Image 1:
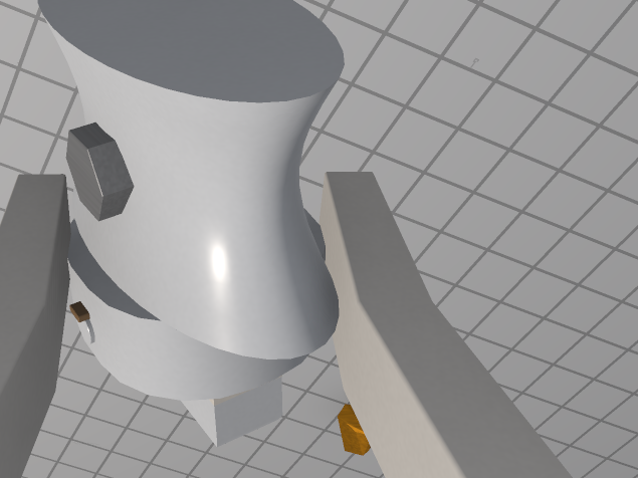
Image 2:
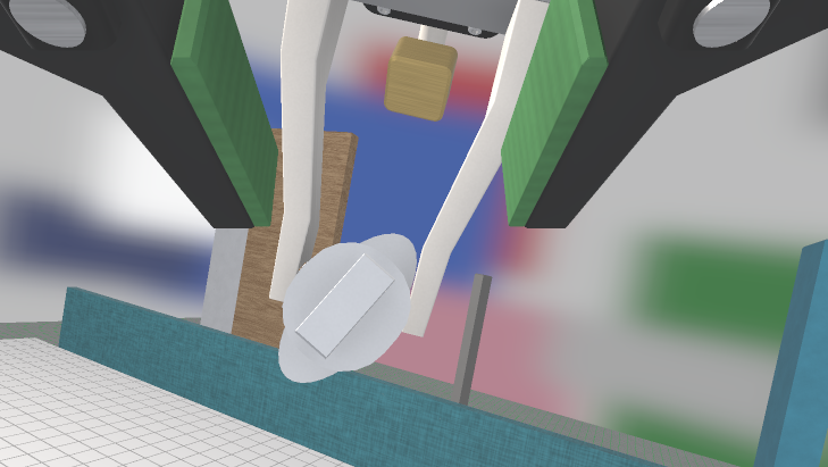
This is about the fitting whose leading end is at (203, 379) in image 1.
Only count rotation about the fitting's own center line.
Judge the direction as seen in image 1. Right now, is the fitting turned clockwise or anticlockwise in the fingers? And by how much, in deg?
27 deg anticlockwise
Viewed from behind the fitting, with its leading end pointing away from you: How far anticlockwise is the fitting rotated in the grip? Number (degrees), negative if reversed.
27
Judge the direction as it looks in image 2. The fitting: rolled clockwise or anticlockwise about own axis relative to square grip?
clockwise
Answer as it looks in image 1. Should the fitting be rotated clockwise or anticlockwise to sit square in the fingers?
clockwise
